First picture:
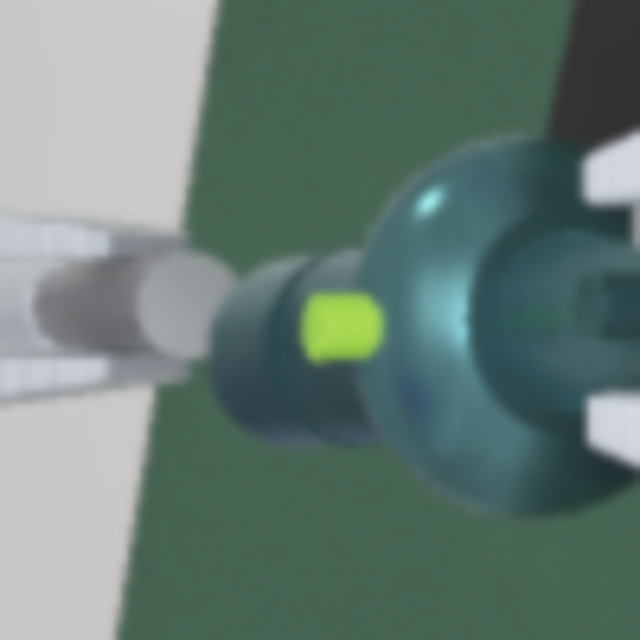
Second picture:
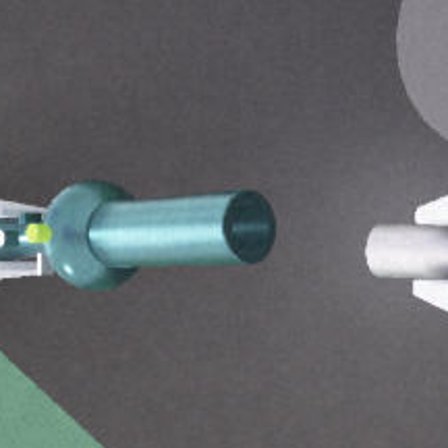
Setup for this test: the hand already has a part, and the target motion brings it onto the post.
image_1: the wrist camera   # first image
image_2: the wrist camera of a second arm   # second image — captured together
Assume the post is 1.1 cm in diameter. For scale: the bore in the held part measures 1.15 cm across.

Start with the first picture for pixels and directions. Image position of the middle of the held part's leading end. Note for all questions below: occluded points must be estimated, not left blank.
(297, 353)

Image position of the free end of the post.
(190, 305)

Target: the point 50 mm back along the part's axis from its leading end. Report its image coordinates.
(521, 327)

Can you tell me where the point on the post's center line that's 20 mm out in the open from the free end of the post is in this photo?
(238, 305)

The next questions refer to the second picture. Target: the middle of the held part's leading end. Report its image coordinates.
(250, 226)

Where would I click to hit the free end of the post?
(380, 250)

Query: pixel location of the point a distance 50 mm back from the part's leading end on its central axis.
(104, 235)

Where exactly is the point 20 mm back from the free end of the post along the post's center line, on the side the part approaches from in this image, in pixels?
(301, 247)

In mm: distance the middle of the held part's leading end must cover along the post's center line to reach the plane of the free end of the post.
35 mm

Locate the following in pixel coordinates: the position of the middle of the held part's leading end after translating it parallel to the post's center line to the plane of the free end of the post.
(385, 229)

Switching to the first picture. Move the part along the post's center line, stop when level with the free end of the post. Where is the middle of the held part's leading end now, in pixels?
(204, 348)

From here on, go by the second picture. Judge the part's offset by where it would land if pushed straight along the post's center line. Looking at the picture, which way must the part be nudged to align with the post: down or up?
Down

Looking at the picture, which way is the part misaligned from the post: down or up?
Up

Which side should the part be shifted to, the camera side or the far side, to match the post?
The camera side, 2 mm.

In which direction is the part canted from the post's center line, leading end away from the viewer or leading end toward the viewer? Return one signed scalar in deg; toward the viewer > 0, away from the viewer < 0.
4

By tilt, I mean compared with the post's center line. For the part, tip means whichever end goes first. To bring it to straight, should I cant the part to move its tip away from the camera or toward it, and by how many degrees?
Tip away from the camera, 4°

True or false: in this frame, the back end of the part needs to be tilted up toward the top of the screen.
True

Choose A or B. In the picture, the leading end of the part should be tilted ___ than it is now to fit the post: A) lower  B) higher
A

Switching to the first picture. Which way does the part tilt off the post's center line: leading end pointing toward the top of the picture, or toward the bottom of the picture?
down
